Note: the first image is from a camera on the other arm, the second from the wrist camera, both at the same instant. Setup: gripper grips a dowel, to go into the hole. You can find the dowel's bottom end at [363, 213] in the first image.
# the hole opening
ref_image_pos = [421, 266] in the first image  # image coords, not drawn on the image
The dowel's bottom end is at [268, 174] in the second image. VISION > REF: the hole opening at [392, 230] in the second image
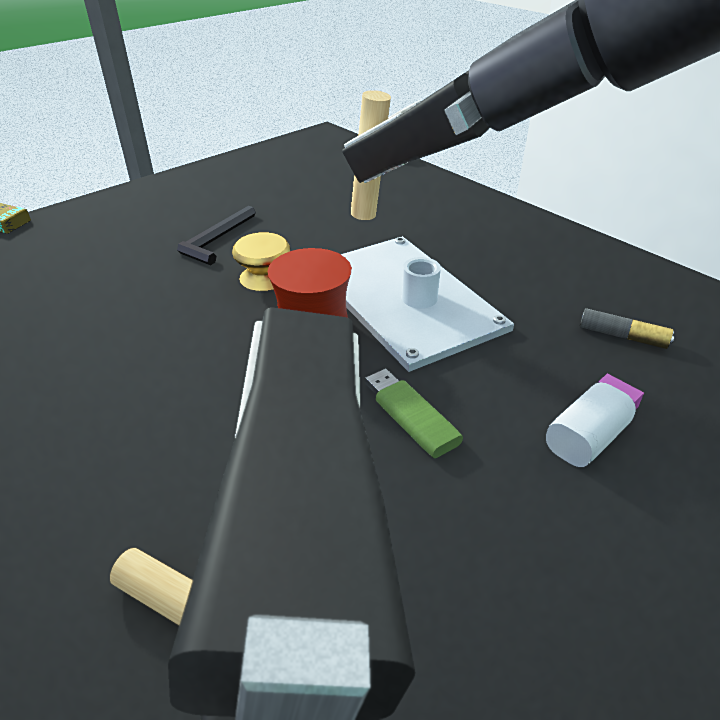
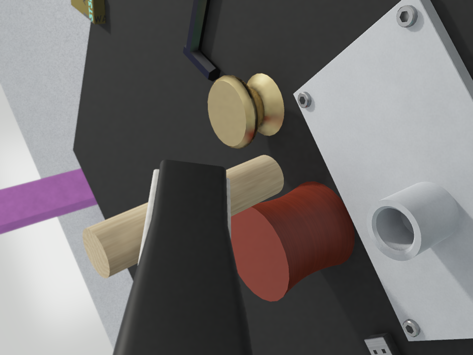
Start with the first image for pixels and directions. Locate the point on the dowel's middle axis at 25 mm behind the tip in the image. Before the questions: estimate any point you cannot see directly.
[368, 169]

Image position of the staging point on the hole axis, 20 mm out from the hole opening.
[424, 233]

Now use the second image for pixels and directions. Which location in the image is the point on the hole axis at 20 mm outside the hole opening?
[348, 253]

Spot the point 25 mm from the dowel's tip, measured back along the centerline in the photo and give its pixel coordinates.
[209, 201]

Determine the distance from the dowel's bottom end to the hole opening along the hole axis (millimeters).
22

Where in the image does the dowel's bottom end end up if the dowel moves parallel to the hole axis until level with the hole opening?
[315, 158]

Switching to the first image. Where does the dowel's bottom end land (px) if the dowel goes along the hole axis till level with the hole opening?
[363, 249]

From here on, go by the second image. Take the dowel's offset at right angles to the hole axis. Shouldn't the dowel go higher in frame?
No

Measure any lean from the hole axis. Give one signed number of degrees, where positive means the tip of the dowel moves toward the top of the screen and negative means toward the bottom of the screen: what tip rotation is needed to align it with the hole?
-5

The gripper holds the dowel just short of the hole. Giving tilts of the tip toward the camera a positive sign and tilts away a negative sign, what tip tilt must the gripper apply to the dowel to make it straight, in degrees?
+4°

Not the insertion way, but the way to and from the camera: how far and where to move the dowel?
19 mm closer to the camera

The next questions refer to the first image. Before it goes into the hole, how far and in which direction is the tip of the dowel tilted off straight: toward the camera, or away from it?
2° away from the camera

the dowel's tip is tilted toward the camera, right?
no

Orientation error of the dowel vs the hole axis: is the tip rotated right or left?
Left

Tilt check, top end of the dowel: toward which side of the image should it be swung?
Left
